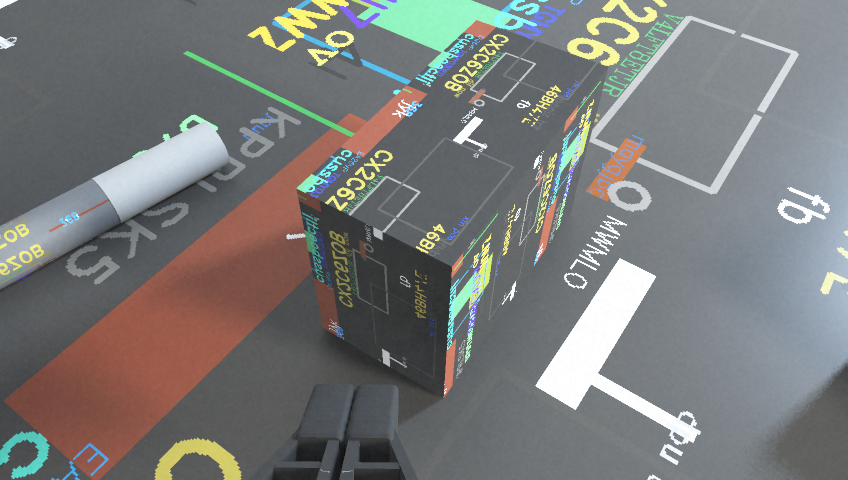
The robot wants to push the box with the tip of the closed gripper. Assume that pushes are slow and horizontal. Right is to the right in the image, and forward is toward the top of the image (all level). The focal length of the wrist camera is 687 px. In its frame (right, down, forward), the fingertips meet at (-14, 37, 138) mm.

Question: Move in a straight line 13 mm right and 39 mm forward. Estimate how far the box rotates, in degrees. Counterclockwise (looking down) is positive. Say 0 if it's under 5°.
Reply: 0

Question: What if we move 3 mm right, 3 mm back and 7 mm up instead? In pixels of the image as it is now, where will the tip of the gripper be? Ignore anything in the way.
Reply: (367, 420)

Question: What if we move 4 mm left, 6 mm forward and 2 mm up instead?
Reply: (340, 390)

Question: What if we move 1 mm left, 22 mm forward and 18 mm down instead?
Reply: (363, 370)
